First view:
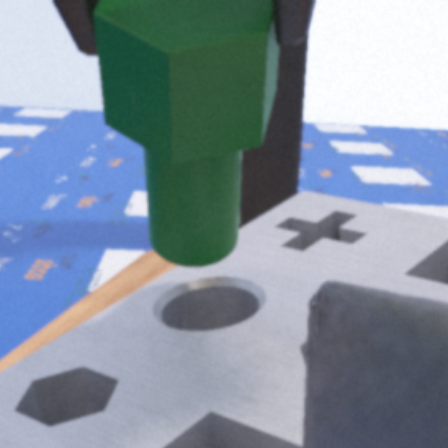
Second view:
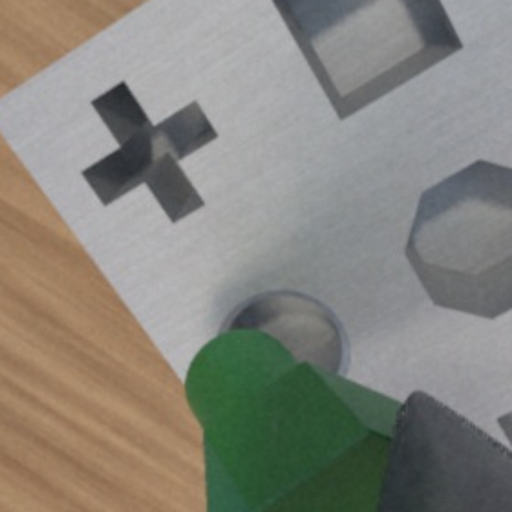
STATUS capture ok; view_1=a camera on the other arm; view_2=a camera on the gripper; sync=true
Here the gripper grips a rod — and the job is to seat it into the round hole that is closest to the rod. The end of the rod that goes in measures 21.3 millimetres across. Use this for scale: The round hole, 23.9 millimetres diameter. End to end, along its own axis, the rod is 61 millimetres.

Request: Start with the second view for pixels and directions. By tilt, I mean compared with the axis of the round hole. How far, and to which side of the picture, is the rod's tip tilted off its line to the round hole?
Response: 21° to the left

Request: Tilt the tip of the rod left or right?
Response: Right
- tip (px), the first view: x=193, y=235
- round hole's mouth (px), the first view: x=209, y=302
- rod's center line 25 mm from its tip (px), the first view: x=192, y=150
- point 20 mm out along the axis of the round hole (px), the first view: x=198, y=225
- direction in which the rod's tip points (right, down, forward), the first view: [-0.02, 0.59, 0.80]
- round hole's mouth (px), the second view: x=283, y=354
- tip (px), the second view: x=240, y=382
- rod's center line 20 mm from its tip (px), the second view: x=273, y=426
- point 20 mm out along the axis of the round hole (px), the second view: x=277, y=396
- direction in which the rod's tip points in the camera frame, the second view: [-0.39, -0.42, 0.82]
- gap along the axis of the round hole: 15 mm
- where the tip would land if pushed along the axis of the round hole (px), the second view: x=247, y=352
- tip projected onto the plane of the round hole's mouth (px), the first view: x=201, y=290
